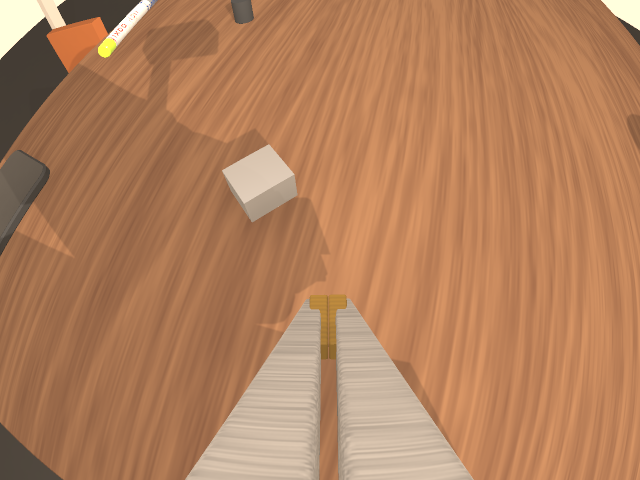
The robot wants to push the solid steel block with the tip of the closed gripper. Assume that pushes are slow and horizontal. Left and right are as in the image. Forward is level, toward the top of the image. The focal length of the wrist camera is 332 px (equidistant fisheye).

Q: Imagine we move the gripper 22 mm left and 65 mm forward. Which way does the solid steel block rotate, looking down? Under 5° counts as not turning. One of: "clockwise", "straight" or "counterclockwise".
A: counterclockwise
